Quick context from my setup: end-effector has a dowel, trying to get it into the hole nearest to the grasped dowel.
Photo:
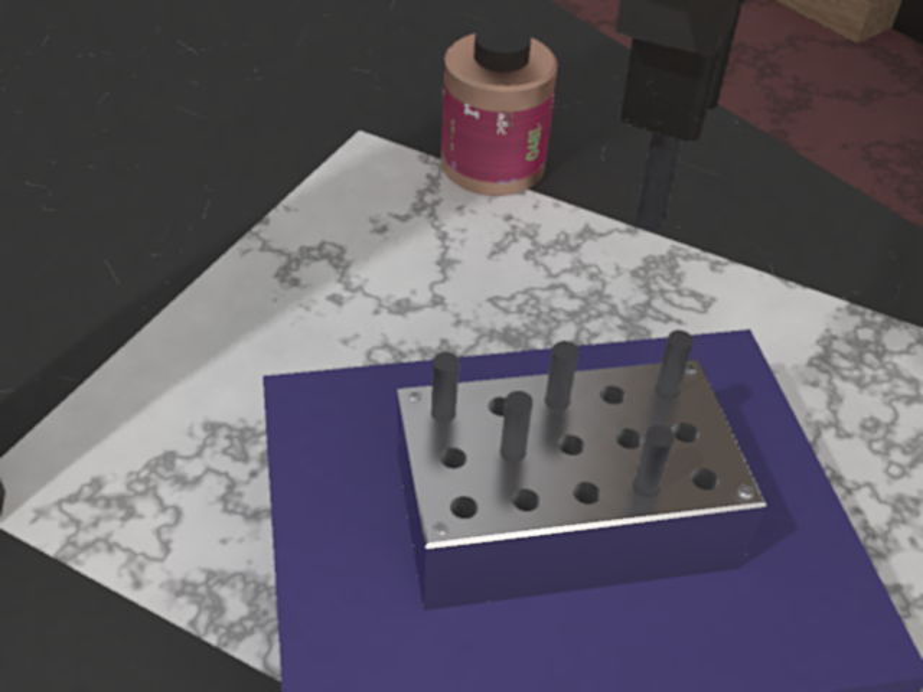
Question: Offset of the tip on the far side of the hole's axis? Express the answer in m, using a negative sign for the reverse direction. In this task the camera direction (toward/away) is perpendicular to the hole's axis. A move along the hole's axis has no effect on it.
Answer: -0.0038
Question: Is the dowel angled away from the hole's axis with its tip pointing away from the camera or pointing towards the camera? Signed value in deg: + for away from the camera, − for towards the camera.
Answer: 2
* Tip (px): [649, 220]
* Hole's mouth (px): [612, 394]
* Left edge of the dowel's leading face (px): [634, 217]
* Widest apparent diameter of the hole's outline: 26 px
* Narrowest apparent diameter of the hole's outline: 19 px
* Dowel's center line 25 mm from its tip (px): [663, 154]
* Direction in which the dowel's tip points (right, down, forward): [-0.03, 0.68, 0.73]
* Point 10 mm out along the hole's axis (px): [616, 376]
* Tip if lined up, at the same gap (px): [652, 213]
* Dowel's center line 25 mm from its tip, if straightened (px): [664, 152]
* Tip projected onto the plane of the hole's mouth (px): [610, 402]
